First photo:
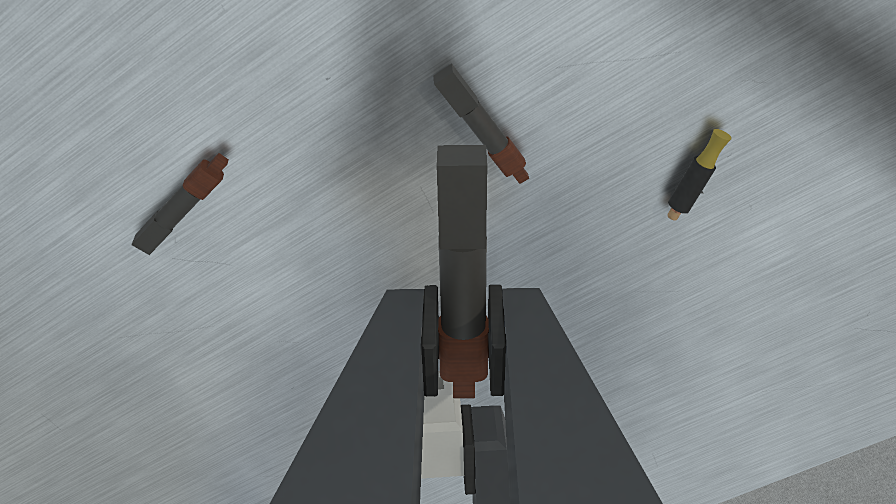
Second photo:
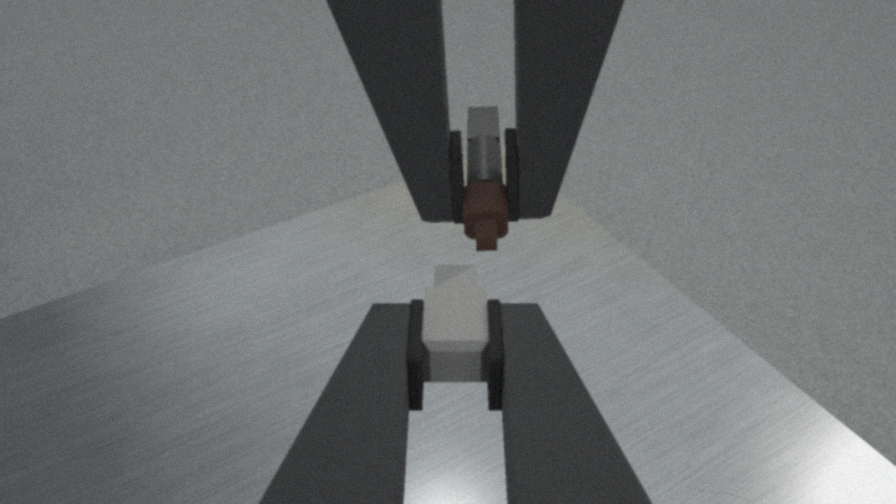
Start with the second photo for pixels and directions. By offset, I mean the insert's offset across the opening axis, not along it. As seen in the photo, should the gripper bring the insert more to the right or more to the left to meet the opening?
It should bring it more to the left.
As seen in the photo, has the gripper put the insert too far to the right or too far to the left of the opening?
It has put it too far to the right.
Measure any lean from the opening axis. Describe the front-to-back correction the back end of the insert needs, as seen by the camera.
Leaning away from the camera
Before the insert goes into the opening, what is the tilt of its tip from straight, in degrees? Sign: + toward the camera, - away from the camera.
-2°
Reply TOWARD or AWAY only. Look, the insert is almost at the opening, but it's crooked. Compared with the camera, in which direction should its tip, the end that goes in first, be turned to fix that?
TOWARD
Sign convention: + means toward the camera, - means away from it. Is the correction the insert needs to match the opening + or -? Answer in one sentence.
The correction is -.
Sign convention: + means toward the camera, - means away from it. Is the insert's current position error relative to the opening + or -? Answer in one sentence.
The error is +.
